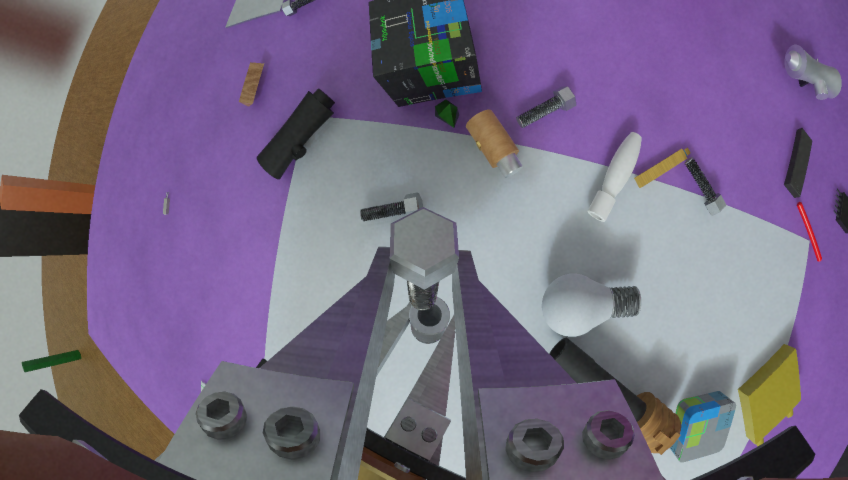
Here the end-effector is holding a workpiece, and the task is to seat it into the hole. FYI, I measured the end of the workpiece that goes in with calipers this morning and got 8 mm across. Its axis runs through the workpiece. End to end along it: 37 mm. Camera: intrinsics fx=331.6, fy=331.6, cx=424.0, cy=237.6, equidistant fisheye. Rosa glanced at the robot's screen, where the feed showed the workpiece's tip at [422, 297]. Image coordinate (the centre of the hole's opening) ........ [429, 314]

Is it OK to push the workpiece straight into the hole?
Not yet. Move the workpiece 2.6 mm to the right. Then guide it straight in.

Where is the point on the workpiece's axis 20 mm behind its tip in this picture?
[423, 271]

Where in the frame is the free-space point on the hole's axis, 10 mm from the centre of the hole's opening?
[430, 308]

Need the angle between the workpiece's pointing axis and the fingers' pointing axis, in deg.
51

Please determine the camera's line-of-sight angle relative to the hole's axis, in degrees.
12

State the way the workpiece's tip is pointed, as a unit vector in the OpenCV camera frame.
[-0.01, 0.46, 0.89]

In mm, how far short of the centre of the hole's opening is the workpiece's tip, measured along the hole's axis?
Hard to tell when looking along the axis: roughly 17 to 30 mm. A side view would settle it.

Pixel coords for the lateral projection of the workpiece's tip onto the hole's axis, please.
[431, 297]

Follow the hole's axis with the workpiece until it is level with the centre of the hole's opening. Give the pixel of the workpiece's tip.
[422, 314]

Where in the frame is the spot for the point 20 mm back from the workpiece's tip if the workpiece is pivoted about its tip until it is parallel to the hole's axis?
[422, 274]

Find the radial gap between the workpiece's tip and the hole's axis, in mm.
2.6
